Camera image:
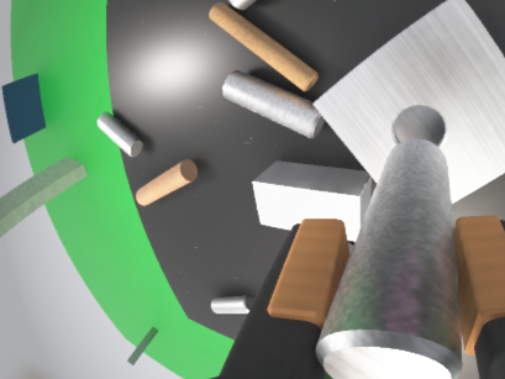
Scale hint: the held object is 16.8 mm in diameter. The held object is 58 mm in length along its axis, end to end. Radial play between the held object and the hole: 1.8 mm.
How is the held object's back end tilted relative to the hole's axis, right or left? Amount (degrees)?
Right, 0.2°
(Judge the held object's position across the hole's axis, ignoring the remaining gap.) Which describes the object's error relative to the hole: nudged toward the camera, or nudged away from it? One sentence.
It's nudged toward the camera.
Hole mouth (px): (419, 131)
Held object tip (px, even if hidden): (416, 166)
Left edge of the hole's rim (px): (393, 127)
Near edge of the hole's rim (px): (422, 105)
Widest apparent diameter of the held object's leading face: 53 px
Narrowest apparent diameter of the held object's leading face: 48 px
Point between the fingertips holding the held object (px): (400, 244)
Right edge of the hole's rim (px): (445, 134)
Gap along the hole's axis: 36.0 mm
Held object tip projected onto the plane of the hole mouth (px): (421, 128)
